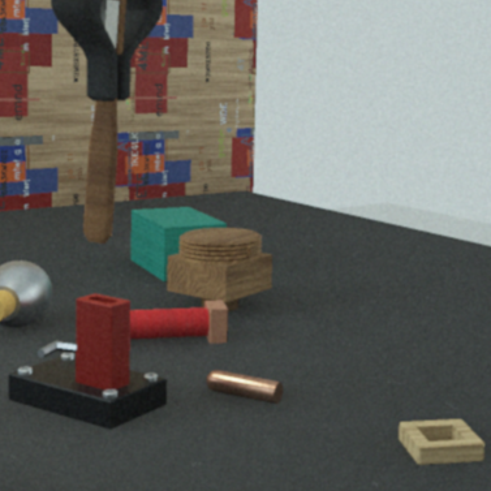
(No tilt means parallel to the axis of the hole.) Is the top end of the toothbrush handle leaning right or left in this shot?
Right.
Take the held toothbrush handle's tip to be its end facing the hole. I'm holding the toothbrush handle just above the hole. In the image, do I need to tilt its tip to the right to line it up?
Yes
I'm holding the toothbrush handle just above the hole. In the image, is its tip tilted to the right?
No
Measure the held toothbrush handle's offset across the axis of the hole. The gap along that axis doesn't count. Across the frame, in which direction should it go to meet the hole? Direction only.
right
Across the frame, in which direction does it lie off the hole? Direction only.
left
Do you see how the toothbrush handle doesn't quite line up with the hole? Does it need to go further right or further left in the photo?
It needs to go further right.
